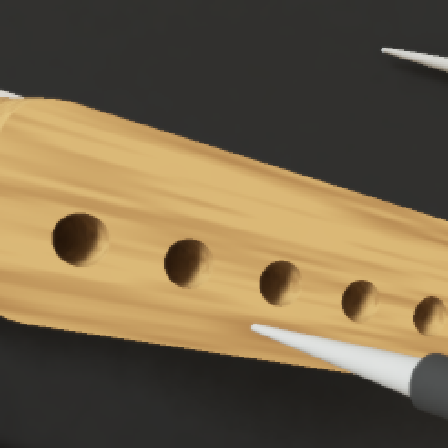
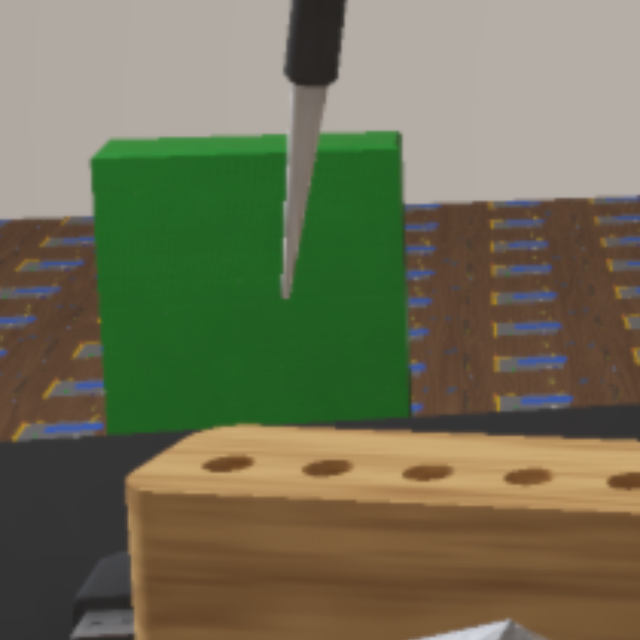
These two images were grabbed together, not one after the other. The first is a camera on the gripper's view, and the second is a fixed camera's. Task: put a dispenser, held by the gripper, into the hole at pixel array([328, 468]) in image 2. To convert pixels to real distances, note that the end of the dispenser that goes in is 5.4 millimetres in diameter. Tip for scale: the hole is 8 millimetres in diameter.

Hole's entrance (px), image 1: (189, 263)
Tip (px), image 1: (254, 327)
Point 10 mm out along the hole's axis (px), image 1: (219, 270)
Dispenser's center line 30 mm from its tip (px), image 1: (407, 374)
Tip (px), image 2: (285, 297)
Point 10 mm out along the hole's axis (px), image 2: (325, 405)
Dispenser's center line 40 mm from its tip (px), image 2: (314, 38)
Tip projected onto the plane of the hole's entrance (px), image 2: (293, 481)
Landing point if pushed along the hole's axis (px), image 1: (164, 300)
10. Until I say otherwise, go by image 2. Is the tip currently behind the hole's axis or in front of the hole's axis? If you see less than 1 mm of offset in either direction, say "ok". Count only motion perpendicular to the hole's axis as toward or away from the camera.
In front
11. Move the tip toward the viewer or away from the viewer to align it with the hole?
Away
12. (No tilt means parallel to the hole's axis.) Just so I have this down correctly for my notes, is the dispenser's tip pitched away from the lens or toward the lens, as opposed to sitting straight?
Away
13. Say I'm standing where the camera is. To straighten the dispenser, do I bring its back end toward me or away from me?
Away
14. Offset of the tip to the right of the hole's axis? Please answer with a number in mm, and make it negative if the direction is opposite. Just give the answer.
-5.1
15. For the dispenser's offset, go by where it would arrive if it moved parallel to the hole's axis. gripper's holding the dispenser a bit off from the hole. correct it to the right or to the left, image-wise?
to the right
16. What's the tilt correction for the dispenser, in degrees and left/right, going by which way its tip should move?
8° right
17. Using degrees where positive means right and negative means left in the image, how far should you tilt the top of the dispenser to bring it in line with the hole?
-8°
